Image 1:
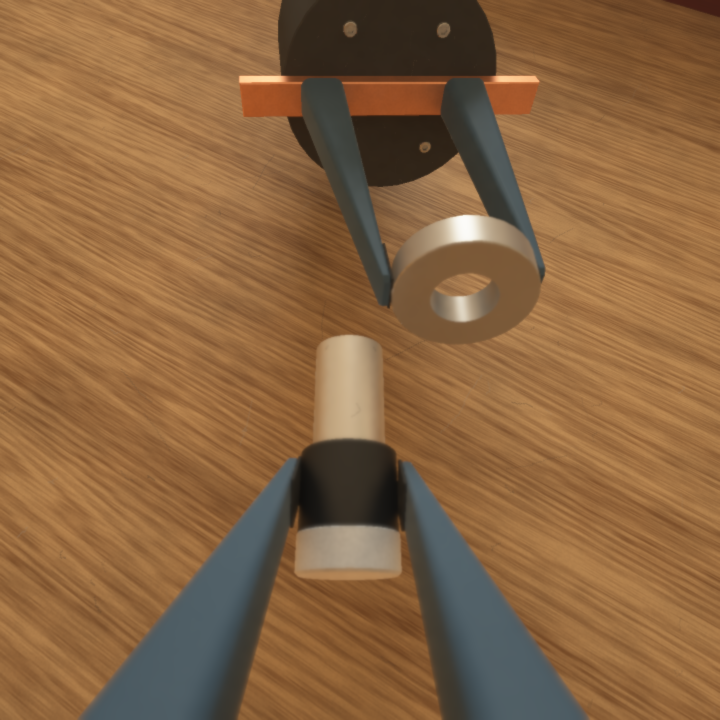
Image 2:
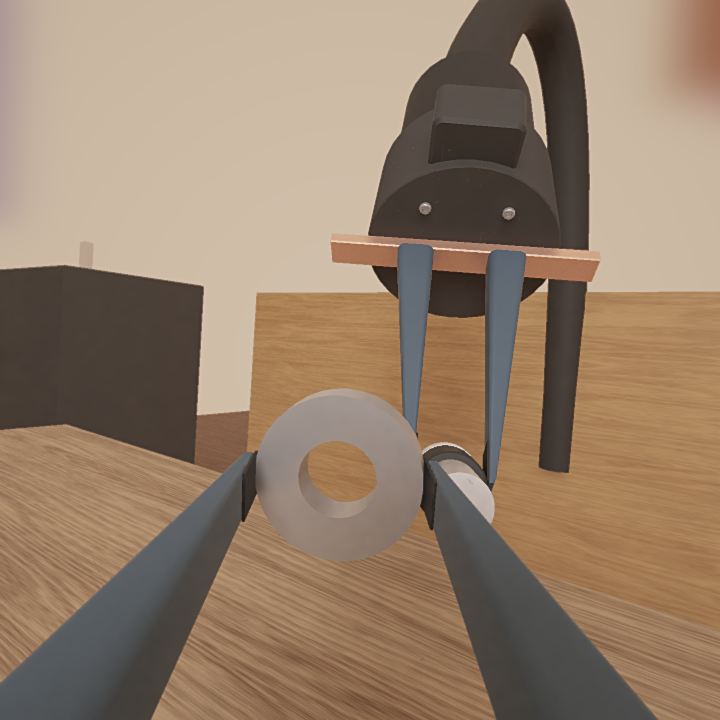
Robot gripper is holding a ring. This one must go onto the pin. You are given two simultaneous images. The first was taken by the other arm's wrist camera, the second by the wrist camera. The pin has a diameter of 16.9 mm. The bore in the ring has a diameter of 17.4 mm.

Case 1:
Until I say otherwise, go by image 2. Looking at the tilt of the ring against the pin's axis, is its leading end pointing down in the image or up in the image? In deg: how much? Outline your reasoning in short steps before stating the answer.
Leading end at [344, 466]
10 mm back along its center line: [336, 481]
If it were straight, that would be at [338, 472]
The difference has a component of 8.3 px down in the image
At about 4.69 px/mm, that's 8.3 / 4.69 = 1.8 mm
Its tail end leans asin(1.8 / 10) = 10° that way, so its leading end points up in the image
Answer: up, 10°
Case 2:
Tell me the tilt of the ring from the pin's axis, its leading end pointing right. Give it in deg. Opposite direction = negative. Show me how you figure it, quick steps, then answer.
Leading end at [344, 466]
10 mm back along its center line: [336, 481]
If it were straight, that would be at [338, 472]
The difference has a component of 2.3 px left
At about 4.6 px/mm, that's 2.3 / 4.6 = 0.5 mm
Its tail end leans asin(0.5 / 10) = 3° that way, so its leading end points right
Answer: 3
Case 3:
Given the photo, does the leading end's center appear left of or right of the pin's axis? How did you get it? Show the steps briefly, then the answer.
Leading end at [344, 466], pin at [460, 506]
Gap along the axis ≈ 11.1 mm
Pushed straight on, it lands at [349, 460]
Its miss has a component of 111.2 px left
Scale that way ≈ 3.97 px/mm
Offset = 111.2 / 3.97 = 28.0 mm
Answer: left
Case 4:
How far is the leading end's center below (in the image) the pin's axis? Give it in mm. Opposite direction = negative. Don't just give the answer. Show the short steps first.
Leading end at [344, 466], pin at [460, 506]
Gap along the axis ≈ 11.1 mm
Pushed straight on, it lands at [349, 460]
Its miss has a component of 44.4 px up in the image
Scale that way ≈ 4.0 px/mm
Offset = 44.4 / 4.0 = 11.1 mm
Answer: -11.1
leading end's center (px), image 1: [464, 298]
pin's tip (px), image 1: [349, 351]
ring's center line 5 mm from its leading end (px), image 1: [462, 284]
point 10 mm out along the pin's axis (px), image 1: [349, 318]
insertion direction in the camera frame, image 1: [0.00, 0.89, -0.45]
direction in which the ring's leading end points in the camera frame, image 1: [-0.02, 0.79, -0.61]
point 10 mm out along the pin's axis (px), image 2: [465, 515]
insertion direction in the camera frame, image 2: [0.08, 0.07, 0.99]
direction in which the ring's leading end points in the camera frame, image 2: [0.13, -0.11, 0.98]
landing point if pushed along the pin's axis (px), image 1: [469, 337]
